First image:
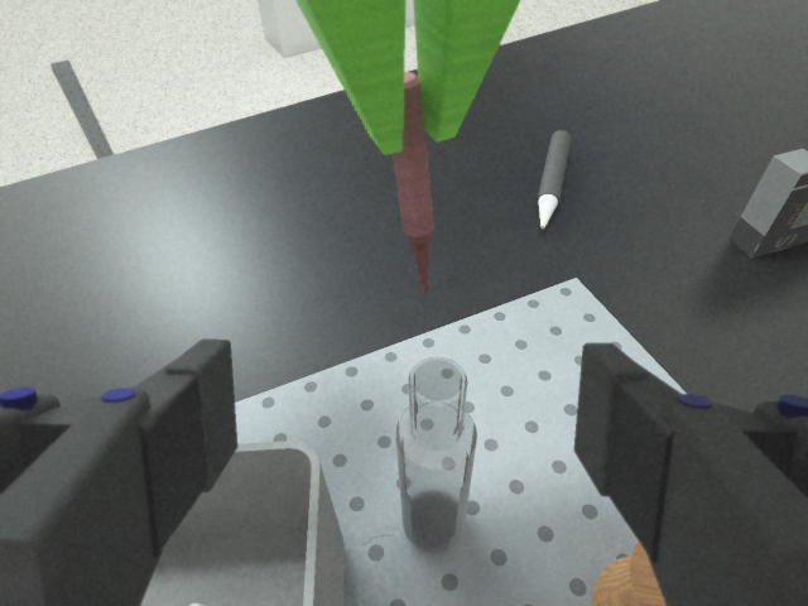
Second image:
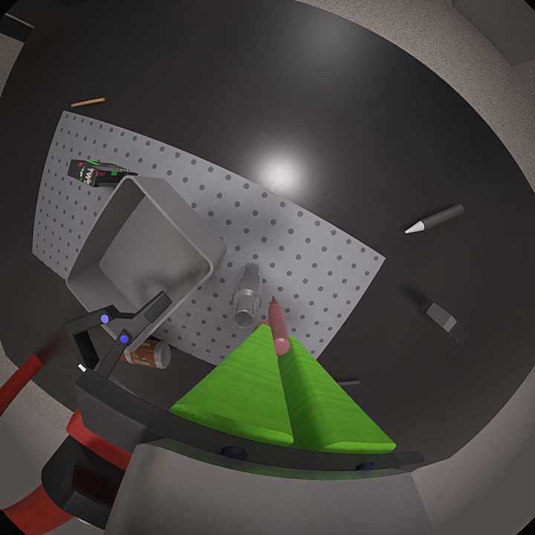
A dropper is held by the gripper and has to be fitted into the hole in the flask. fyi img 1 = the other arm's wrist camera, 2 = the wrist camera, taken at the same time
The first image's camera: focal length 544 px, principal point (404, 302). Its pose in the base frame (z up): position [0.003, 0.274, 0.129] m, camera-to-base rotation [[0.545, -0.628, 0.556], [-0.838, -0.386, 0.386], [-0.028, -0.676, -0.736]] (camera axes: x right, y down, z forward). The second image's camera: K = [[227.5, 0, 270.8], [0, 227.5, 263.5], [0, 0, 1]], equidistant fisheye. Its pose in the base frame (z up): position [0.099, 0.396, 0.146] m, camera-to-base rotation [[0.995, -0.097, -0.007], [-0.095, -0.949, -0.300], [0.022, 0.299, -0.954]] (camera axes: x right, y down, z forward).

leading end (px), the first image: (425, 292)
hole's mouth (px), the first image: (437, 379)
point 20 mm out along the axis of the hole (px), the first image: (439, 331)
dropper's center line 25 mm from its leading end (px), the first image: (417, 221)
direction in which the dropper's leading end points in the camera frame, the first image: [0.11, 0.73, 0.67]
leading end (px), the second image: (273, 296)
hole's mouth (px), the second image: (243, 319)
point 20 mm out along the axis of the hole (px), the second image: (240, 336)
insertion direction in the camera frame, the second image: [-0.02, -0.30, 0.95]
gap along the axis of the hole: 4 mm
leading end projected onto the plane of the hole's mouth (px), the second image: (273, 294)
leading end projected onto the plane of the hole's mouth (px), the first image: (425, 300)
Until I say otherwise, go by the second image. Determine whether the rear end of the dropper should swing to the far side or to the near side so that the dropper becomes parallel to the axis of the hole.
far side
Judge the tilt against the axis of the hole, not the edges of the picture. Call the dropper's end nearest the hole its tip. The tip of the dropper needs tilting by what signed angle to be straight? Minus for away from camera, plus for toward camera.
+6.8°
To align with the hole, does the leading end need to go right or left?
left
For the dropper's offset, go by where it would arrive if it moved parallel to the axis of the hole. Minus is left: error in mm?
19 mm
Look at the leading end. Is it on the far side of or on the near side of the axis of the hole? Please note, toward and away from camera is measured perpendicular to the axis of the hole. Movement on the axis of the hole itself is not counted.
near side
